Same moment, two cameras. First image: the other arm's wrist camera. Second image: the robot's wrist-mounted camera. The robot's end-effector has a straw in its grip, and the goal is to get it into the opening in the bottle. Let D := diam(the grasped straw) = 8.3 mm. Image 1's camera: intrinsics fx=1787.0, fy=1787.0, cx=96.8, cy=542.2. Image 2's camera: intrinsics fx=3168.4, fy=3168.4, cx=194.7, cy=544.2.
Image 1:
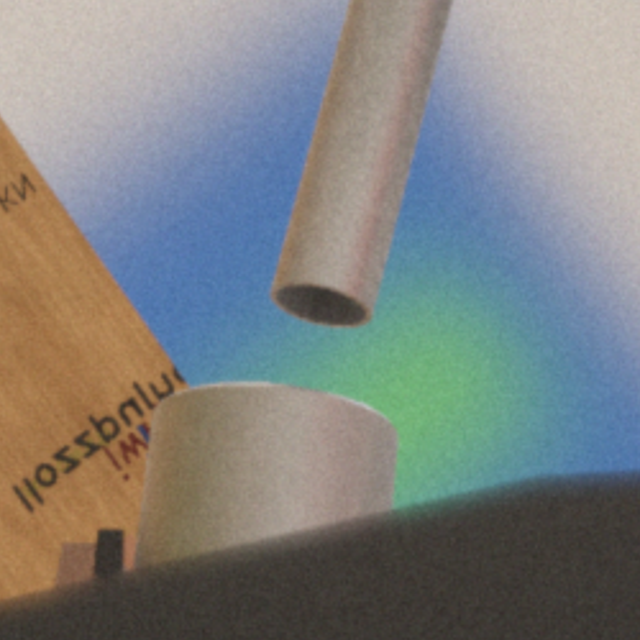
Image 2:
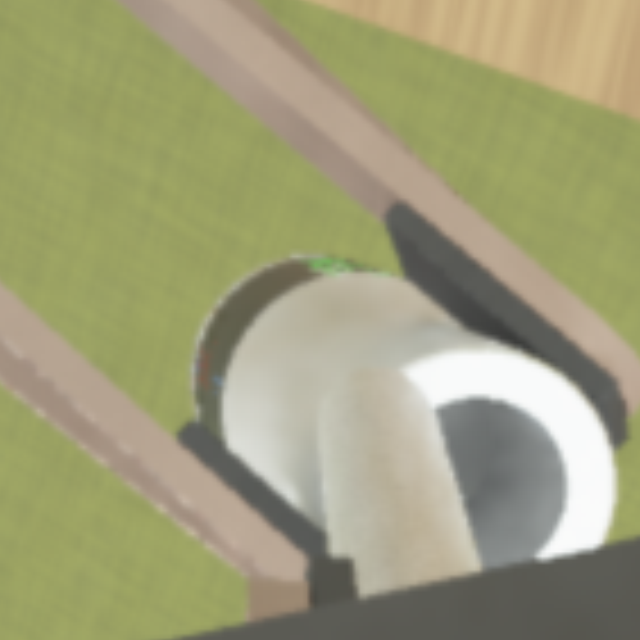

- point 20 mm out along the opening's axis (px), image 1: [298, 206]
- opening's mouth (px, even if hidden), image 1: [275, 424]
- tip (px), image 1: [320, 305]
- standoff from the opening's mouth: 7.0 mm
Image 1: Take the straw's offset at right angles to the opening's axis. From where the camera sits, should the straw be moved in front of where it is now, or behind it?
behind
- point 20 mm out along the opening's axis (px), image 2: [531, 526]
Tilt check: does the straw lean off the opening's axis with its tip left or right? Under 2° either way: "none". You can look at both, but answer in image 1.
left
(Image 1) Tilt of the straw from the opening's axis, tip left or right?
left
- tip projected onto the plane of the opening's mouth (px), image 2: [361, 415]
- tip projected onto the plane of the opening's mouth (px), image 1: [312, 388]
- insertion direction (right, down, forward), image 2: [-0.10, -0.14, 0.99]
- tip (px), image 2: [375, 425]
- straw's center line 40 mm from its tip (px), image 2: [403, 561]
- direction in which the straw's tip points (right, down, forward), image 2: [0.02, -0.23, 0.97]
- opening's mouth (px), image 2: [476, 489]
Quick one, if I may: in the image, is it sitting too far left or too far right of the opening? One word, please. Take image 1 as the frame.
right
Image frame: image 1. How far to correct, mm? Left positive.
2.7 mm
